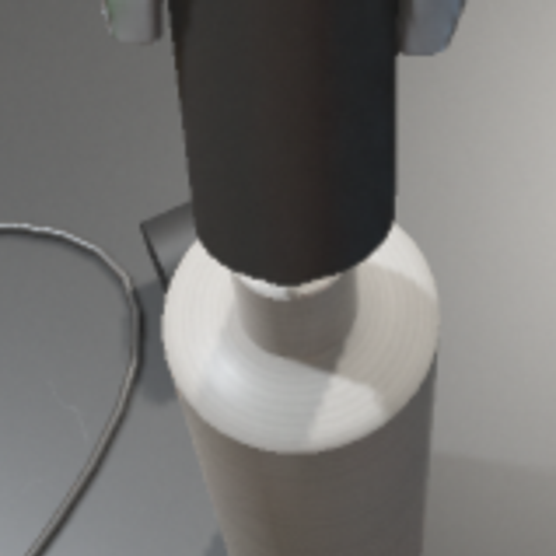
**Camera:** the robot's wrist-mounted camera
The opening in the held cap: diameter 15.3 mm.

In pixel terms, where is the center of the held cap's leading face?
x=294, y=216

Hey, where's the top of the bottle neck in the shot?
x=290, y=235

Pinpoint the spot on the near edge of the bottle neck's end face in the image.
x=297, y=297

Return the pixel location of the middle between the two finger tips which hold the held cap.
x=279, y=19

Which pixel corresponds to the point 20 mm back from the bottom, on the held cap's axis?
x=284, y=23

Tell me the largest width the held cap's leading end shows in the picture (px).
201 px

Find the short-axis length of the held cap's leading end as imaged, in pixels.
133 px

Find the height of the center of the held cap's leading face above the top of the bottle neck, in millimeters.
15 mm

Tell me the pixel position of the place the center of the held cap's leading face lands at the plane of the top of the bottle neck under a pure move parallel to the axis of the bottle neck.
x=303, y=291

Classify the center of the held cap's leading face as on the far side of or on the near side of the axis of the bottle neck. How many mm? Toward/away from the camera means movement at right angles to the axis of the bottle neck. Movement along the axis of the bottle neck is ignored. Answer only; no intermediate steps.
Near side, 7 mm

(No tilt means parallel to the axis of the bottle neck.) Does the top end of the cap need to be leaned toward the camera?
Yes

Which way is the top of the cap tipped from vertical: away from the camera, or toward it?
away

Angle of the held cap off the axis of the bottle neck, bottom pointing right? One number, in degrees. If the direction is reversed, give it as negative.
-3

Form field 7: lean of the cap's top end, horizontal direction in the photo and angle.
Right, 3°
